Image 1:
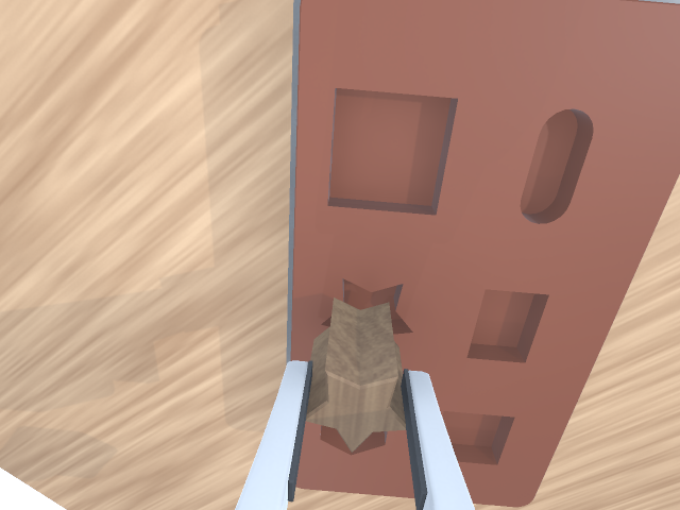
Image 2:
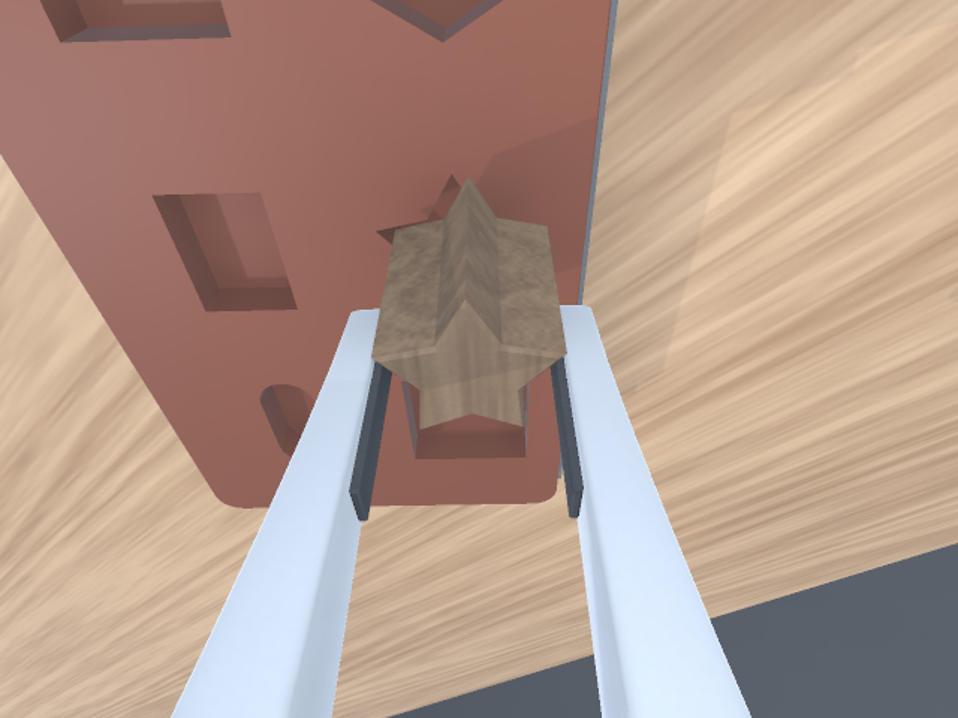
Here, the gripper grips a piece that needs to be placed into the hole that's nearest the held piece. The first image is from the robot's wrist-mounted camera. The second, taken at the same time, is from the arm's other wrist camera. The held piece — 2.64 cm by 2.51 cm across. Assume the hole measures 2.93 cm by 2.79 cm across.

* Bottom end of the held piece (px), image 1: [357, 330]
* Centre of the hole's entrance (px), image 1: [368, 315]
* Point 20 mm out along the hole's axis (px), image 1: [370, 358]
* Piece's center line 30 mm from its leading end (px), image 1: [357, 402]
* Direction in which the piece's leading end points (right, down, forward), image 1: [0.04, -0.42, 0.91]
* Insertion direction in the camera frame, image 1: [0.04, -0.44, 0.90]
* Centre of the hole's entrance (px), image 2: [456, 251]
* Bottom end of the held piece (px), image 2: [471, 247]
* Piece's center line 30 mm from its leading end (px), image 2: [470, 364]
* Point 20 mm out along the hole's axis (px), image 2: [453, 319]
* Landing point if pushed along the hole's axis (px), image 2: [472, 236]
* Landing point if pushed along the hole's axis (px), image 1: [357, 323]
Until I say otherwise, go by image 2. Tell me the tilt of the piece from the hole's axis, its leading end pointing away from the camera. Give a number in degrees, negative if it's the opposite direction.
-1
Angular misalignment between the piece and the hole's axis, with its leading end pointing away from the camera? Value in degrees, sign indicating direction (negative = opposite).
-1
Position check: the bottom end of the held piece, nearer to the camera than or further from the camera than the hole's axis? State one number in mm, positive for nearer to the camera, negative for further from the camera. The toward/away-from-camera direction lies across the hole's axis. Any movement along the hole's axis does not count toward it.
3
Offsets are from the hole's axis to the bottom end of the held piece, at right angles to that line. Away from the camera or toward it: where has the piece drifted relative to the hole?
Toward it
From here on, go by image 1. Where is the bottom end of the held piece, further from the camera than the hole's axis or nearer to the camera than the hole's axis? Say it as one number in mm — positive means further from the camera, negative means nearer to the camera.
3
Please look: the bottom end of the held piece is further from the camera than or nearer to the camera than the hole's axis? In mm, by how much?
Further, 3 mm
